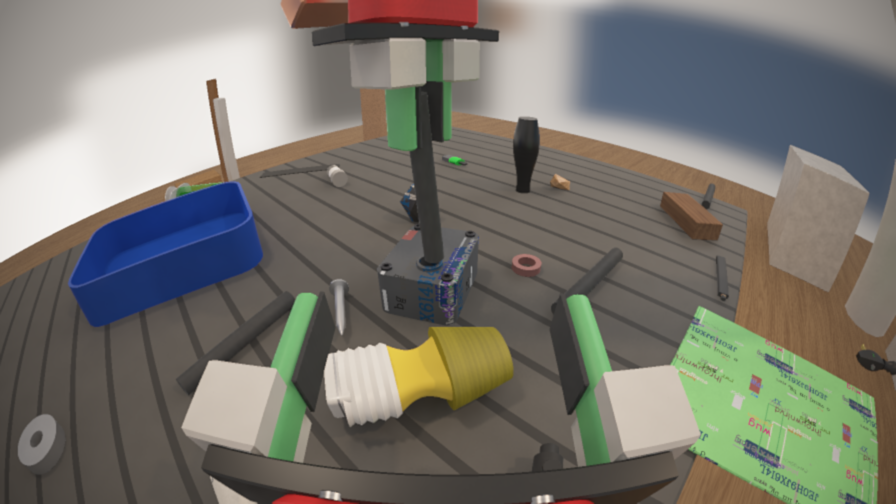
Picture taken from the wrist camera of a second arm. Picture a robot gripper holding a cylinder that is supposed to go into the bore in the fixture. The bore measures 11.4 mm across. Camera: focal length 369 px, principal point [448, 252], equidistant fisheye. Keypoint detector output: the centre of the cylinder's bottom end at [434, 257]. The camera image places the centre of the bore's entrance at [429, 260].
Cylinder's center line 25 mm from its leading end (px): [429, 216]
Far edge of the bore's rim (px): [429, 255]
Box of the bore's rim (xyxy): [418, 255, 439, 266]
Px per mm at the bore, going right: 1.9
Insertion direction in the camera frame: [0.01, 0.86, 0.52]
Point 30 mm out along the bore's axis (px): [427, 210]
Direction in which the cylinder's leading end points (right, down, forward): [0.08, 0.81, 0.58]
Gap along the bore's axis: 3.5 mm
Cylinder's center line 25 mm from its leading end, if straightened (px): [433, 214]
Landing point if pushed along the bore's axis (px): [434, 262]
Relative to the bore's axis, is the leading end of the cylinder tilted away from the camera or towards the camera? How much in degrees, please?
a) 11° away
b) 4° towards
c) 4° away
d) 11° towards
c
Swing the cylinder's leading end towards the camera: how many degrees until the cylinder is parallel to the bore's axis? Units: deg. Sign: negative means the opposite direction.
4
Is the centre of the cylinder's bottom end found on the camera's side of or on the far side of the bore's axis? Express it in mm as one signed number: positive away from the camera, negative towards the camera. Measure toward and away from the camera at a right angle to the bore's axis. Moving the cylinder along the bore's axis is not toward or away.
-1.9
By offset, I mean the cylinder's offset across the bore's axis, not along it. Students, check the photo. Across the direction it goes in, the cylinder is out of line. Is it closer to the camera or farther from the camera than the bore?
Closer
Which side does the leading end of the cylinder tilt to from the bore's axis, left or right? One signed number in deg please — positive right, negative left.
5
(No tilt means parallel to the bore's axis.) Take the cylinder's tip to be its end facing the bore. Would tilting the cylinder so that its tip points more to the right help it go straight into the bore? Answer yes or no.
no
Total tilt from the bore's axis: 6°
